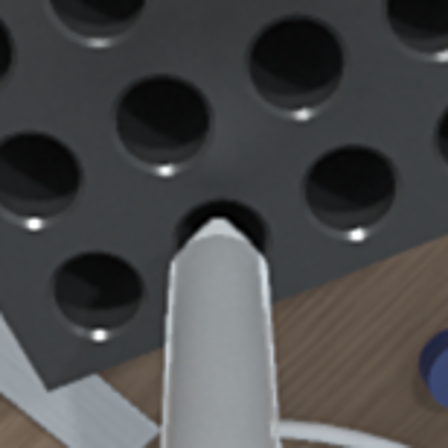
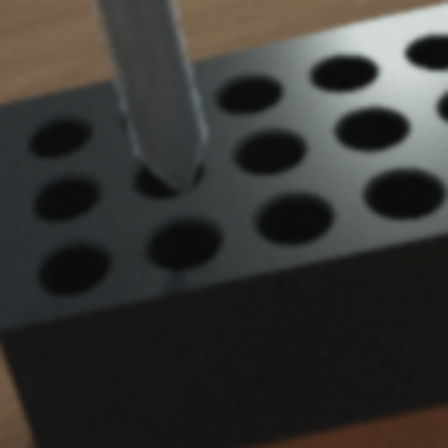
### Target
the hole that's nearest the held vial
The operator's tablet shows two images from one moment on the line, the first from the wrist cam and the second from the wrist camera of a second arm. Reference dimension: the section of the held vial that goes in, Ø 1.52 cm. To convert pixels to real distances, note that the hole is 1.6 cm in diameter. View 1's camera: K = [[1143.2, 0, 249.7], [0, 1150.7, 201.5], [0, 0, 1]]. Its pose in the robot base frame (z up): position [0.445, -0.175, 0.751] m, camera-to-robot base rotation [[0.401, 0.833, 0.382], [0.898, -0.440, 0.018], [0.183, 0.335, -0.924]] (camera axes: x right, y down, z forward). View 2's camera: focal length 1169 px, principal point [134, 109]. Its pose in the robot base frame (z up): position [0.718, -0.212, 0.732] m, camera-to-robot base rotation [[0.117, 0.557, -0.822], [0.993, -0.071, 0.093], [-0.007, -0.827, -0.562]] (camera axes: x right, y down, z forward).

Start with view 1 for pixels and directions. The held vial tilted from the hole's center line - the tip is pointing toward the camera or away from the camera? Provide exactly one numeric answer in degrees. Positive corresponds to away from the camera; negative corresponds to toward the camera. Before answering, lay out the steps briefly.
If it were straight, the held vial would be seen about 25° from end-on
It's seen about 32° from end-on
Its rear end leans 32 - 25 = 7° away from the camera, so its tip points toward the camera
Final answer: -7
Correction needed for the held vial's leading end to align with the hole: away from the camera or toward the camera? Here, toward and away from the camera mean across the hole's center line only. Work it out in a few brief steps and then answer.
View 1: tip at [218, 228], hole at [222, 245]
View 2: tip at [182, 186], hole at [182, 242]
Let g be the gap along the axis, d the offset away from view 1's camera, and s the offset to the right in view 1
s ≈ -0.7 mm
In view 1 it looks -2.7 mm out along the axis: 0.44 g + 0.9 d = -2.7
In view 2 it looks 11.9 mm out along the axis: 0.75 g - 0.61 d - 0.27 s = 11.9
Solving: g = 9.4 mm, d = -7.6 mm
Final answer: away
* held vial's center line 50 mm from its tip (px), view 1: [220, 437]
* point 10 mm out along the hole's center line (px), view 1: [222, 271]
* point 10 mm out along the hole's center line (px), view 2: [175, 207]
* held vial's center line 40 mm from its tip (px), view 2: [145, 46]
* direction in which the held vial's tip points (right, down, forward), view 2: [0.21, 0.72, 0.66]
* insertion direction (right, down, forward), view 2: [0.18, 0.80, 0.57]
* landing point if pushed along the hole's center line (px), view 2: [189, 218]
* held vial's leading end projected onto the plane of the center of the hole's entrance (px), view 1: [218, 205]
